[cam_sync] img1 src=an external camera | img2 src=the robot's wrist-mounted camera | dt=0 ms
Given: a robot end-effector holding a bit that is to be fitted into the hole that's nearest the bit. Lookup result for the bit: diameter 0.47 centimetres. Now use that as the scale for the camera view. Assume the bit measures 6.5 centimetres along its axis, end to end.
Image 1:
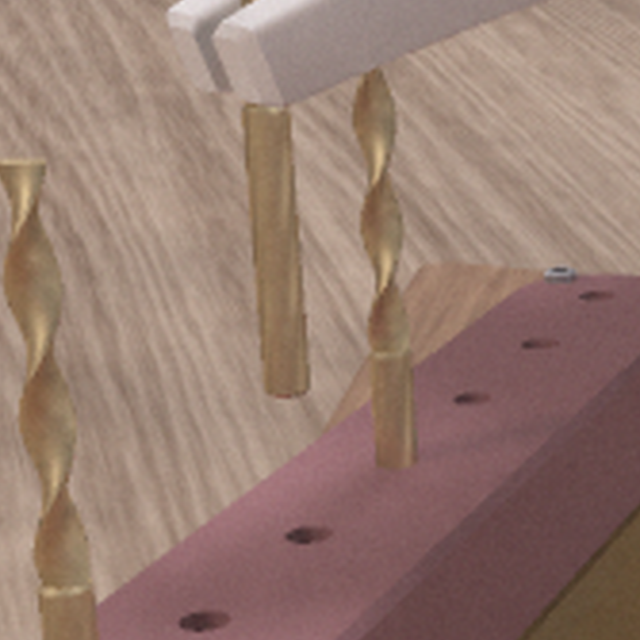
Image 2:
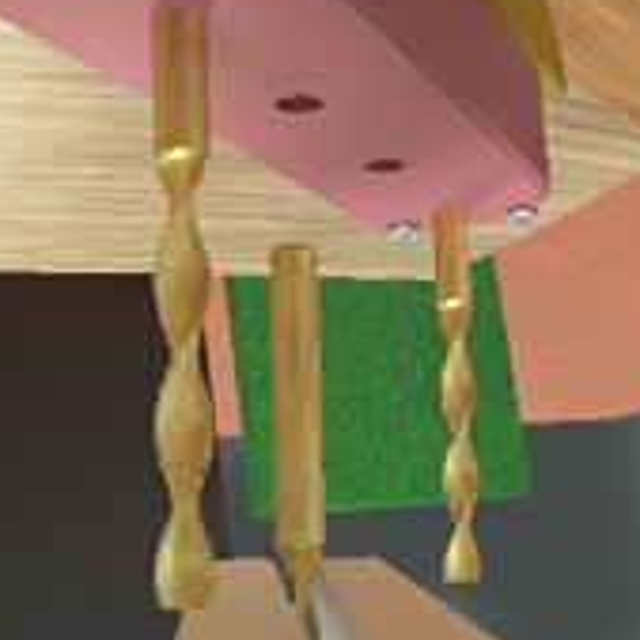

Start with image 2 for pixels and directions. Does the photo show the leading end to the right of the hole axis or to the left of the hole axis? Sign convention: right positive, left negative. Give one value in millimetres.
-1.2
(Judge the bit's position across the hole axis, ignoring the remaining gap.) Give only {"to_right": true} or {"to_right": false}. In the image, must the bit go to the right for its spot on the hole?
{"to_right": true}
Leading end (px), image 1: (287,392)
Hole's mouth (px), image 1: (308,534)
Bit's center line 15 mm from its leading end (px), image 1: (276,247)
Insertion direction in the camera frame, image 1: [0.04, 0.96, 0.28]
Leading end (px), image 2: (293,248)
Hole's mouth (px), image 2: (299,104)
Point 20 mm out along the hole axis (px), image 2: (306,297)
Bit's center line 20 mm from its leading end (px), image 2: (297,452)
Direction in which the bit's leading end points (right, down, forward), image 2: [0.00, -0.99, 0.13]
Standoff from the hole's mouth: 15.0 mm
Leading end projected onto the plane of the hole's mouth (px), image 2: (287,105)
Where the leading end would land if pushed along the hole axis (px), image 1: (299,533)
